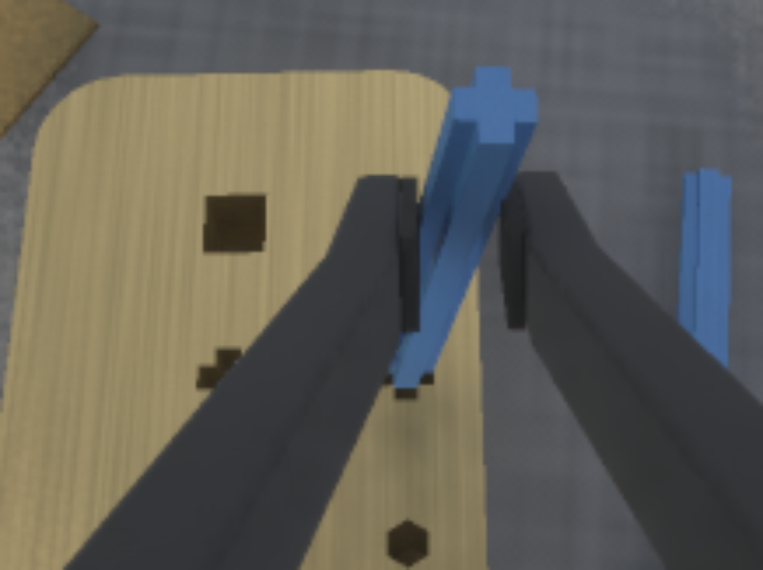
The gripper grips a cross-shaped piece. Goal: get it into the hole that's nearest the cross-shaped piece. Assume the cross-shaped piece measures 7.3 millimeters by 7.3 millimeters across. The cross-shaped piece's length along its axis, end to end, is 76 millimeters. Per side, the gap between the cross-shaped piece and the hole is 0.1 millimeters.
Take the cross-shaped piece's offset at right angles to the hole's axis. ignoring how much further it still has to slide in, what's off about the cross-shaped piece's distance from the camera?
it's too close
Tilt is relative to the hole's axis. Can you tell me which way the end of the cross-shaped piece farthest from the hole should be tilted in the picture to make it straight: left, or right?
Left
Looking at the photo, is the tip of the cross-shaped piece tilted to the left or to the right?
To the left.
